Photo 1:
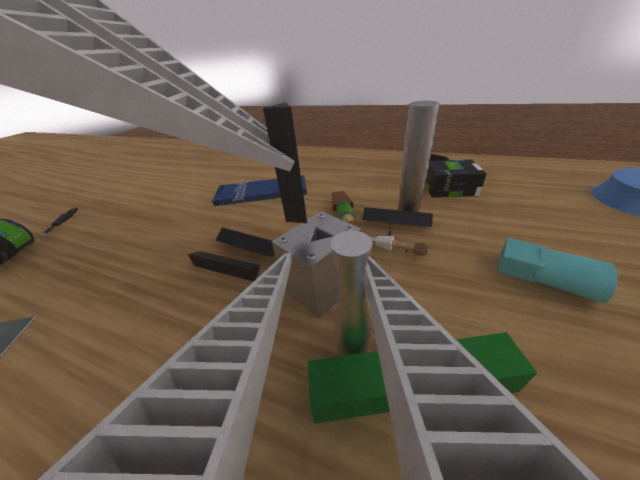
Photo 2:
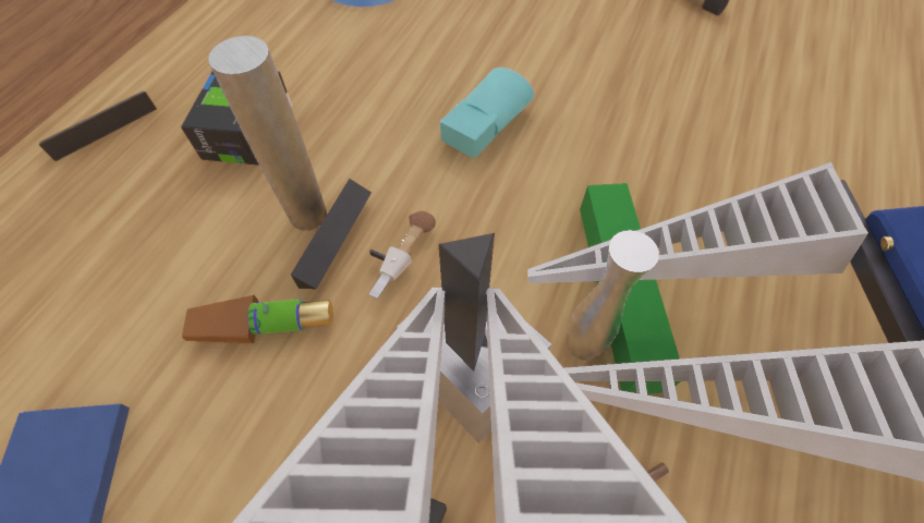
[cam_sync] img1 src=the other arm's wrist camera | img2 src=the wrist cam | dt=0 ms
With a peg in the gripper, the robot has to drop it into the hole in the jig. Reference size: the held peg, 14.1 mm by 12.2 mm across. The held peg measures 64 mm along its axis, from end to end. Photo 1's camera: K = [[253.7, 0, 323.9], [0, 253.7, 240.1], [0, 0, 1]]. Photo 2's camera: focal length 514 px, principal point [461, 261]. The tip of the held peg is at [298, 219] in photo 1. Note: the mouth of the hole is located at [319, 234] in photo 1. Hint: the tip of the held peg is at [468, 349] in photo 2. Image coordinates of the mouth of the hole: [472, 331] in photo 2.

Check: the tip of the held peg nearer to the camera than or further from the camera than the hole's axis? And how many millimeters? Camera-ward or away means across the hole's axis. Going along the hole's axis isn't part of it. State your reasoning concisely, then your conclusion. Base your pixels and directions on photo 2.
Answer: Photo 2: tip at [468, 349], hole at [472, 331]
Photo 1: tip at [298, 219], hole at [319, 234]
Let g be the gap along the axis, d the offset away from photo 2's camera, and s the offset to the right in photo 2
s ≈ -1.4 mm
In photo 2 it looks -6.3 mm out along the axis: 0.4 g + 0.92 d + 0.01 s = -6.3
In photo 1 it looks 10.8 mm out along the axis: 0.81 g - 0.05 d - 0.59 s = 10.8
Solving: g = 11.6 mm, d = -11.9 mm
So: 11.9 mm nearer
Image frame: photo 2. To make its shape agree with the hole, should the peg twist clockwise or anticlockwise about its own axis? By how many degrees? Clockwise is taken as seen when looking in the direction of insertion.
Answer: 31° anticlockwise
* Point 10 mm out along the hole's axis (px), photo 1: [318, 221]
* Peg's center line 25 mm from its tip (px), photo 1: [292, 182]
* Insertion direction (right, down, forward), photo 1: [0.08, 0.79, 0.61]
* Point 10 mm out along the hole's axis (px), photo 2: [473, 320]
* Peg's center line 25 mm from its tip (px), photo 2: [469, 319]
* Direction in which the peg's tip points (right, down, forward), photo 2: [0.00, 0.52, 0.86]
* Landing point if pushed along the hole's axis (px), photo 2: [467, 361]
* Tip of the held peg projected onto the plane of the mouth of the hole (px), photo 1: [301, 234]
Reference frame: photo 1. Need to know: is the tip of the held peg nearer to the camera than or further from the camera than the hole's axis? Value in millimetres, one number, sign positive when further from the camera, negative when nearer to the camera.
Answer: +2.9
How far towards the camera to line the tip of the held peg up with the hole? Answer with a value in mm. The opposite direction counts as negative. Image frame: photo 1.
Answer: +2.9
